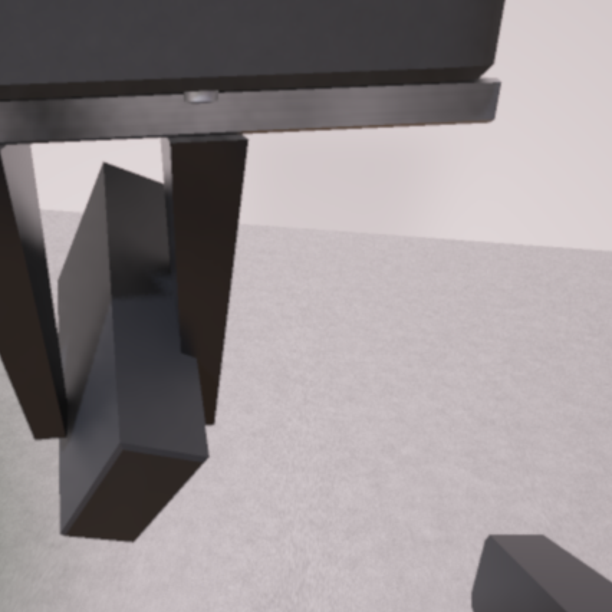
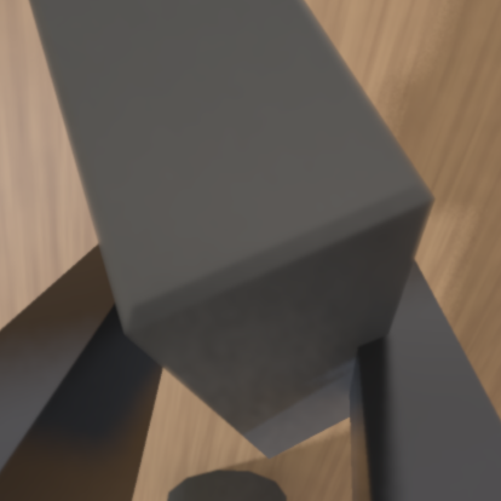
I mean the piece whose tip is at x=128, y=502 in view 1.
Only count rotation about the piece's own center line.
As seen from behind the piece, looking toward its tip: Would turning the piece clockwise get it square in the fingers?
yes

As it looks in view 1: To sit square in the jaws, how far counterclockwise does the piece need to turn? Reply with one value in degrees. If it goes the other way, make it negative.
26
